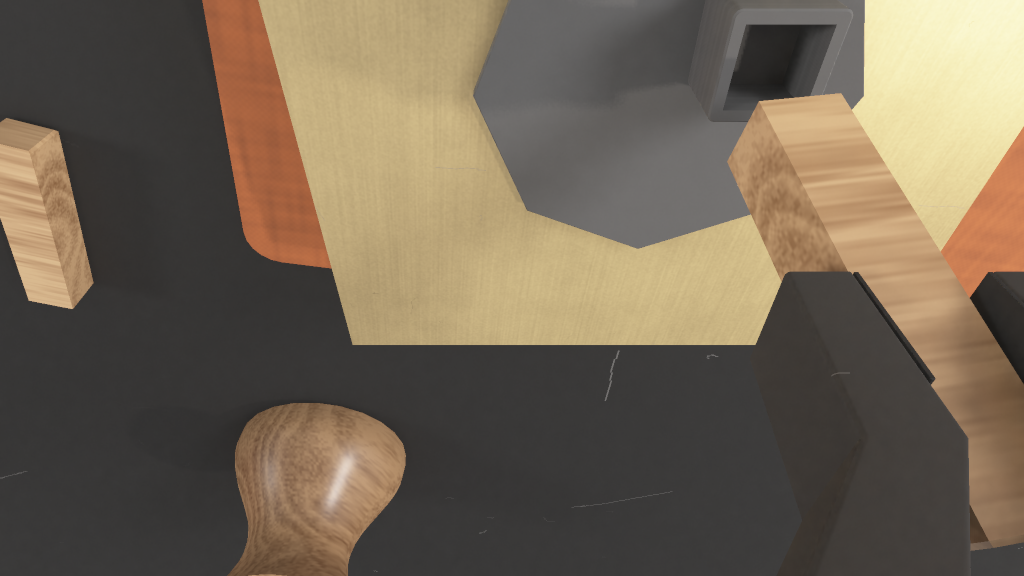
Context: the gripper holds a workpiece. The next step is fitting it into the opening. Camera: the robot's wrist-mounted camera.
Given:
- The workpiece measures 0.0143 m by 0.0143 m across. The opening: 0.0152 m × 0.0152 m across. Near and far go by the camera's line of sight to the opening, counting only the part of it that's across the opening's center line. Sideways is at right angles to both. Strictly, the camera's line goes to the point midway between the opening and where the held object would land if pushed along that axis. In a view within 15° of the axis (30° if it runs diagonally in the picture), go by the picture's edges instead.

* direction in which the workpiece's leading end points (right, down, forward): [-0.16, -0.86, 0.48]
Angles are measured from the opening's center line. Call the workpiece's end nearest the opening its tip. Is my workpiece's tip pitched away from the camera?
No.
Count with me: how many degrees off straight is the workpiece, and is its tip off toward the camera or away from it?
18.9 degrees, toward the camera.
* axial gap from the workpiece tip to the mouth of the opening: 7.5 mm
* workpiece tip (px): (779, 126)
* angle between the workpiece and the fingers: 21.6°
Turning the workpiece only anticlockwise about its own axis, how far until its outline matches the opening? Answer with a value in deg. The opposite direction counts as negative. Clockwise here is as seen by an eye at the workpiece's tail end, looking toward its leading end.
0.0
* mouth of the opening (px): (776, 69)
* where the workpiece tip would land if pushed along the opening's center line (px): (765, 107)
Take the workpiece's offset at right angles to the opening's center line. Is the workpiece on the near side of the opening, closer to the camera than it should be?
No
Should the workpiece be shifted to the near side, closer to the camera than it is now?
Yes
